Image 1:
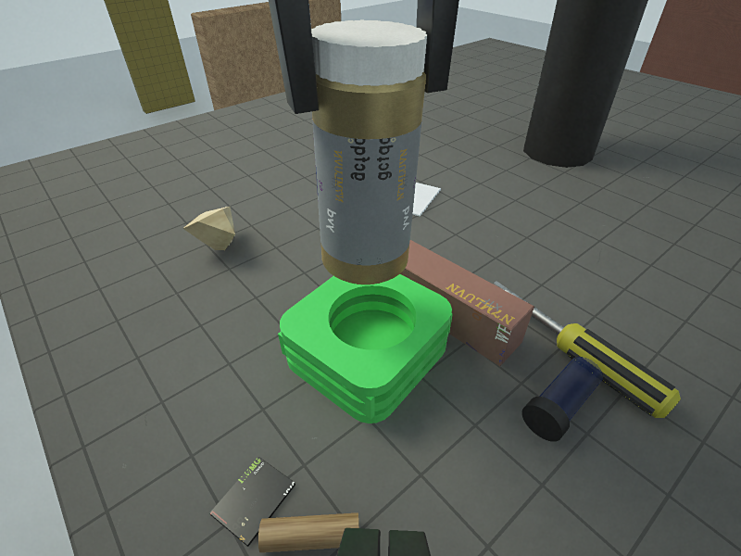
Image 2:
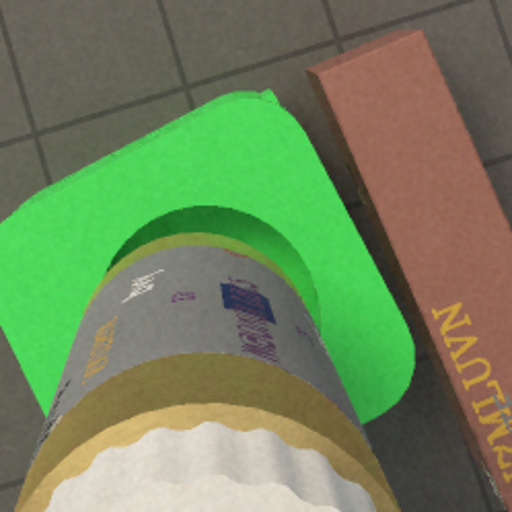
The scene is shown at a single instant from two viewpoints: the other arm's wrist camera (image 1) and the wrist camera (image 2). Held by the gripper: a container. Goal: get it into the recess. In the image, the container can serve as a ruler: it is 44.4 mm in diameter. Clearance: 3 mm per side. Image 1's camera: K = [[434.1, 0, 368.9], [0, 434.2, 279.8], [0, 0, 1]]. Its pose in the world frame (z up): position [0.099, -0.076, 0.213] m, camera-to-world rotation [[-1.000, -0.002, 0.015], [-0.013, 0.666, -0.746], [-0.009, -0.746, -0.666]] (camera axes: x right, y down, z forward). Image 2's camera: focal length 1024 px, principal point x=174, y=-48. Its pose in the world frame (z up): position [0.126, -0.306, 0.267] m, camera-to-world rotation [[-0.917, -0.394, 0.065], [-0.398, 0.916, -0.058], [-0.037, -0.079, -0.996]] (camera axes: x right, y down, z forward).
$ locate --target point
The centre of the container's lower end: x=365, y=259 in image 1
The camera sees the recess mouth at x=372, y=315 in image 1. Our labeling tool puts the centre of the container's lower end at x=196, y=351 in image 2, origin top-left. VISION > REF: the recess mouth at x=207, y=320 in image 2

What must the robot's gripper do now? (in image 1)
Move the container 4 mm right and 4 mm towards the camera. Then guide it straight in.
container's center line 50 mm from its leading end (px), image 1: x=366, y=170
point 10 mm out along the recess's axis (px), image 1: x=372, y=302
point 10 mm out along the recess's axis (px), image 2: x=207, y=333
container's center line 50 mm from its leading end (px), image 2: x=201, y=464
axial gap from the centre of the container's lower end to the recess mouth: 38 mm
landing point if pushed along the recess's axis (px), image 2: x=198, y=298
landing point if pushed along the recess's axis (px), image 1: x=366, y=310

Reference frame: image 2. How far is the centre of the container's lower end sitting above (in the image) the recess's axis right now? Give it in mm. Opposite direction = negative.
5

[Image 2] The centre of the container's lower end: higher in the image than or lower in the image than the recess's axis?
higher
